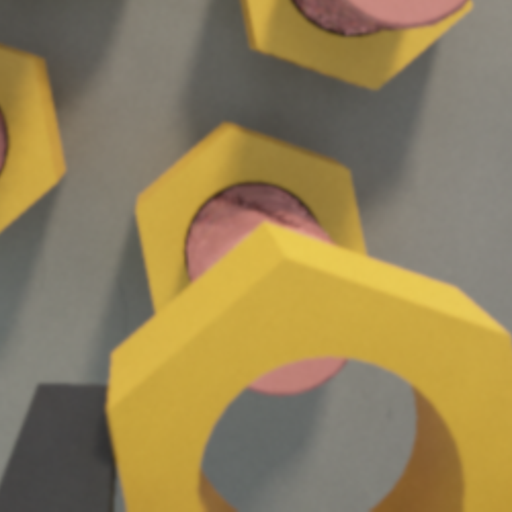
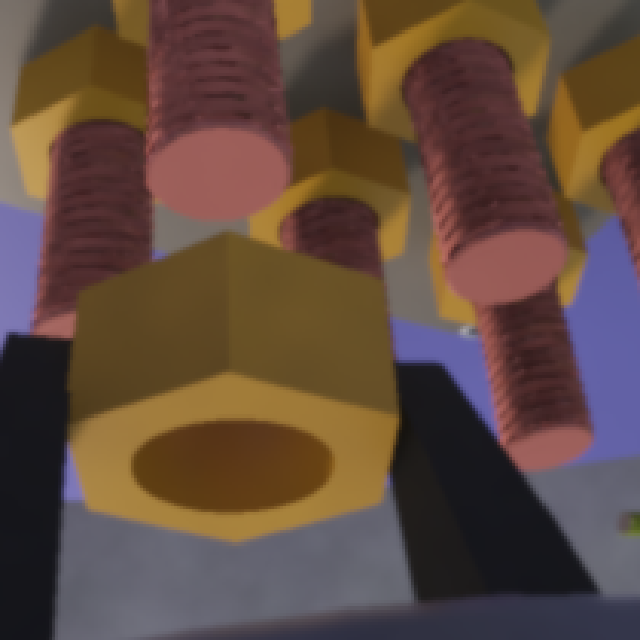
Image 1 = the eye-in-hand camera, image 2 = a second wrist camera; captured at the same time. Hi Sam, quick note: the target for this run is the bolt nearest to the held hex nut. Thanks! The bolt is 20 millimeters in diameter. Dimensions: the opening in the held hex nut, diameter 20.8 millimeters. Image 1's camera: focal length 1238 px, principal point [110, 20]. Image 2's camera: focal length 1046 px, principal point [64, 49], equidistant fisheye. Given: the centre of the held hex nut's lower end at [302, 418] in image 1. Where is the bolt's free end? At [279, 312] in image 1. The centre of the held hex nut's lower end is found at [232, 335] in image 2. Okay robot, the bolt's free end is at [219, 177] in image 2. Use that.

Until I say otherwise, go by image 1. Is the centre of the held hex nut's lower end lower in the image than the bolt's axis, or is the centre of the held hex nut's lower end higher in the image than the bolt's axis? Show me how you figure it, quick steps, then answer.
Leading end at [302, 418], bolt at [279, 312]
Gap along the axis ≈ 27.3 mm
Pushed straight on, it lands at [276, 345]
Its miss has a component of 33.1 px down in the image
Scale that way ≈ 8.81 px/mm
Offset = 33.1 / 8.81 = 3.8 mm
So: lower
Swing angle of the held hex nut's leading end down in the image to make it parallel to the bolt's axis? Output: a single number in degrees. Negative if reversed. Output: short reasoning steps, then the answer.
Leading end at [302, 418]
10 mm back along its center line: [318, 457]
If it were straight, that would be at [315, 454]
The difference has a component of 2.9 px down in the image
At about 12.0 px/mm, that's 2.9 / 12.0 = 0.2 mm
Its back end leans asin(0.2 / 10) = 1° that way, so its leading end points up in the image
So: 1
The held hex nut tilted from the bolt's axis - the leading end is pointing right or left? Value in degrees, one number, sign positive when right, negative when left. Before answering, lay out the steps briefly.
Leading end at [302, 418]
10 mm back along its center line: [318, 457]
If it were straight, that would be at [315, 454]
The difference has a component of 2.7 px right
At about 12.0 px/mm, that's 2.7 / 12.0 = 0.2 mm
Its back end leans asin(0.2 / 10) = 1° that way, so its leading end points left
So: -1
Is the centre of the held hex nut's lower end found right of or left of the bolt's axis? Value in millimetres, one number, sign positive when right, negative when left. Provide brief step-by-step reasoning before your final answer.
Leading end at [302, 418], bolt at [279, 312]
Gap along the axis ≈ 27.3 mm
Pushed straight on, it lands at [276, 345]
Its miss has a component of 3.2 px left
Scale that way ≈ 8.82 px/mm
Offset = 3.2 / 8.82 = 0.4 mm
So: -0.4
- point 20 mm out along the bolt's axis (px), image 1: [298, 357]
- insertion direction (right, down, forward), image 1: [0.05, 0.02, 1.00]
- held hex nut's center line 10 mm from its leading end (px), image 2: [233, 412]
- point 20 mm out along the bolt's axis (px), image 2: [223, 301]
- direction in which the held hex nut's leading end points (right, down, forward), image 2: [0.10, -0.63, 0.77]
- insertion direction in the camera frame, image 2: [0.08, -0.65, 0.75]
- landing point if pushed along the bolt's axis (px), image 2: [226, 158]
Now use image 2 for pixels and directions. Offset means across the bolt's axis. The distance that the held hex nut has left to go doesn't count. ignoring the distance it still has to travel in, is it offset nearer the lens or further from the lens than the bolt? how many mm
nearer the lens, 3.6 mm
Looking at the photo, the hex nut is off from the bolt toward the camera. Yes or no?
Yes
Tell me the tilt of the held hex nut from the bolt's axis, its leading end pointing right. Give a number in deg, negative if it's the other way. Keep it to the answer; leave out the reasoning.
1
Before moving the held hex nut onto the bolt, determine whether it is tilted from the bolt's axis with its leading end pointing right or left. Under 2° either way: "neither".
neither
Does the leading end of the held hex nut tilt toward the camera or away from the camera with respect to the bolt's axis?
away
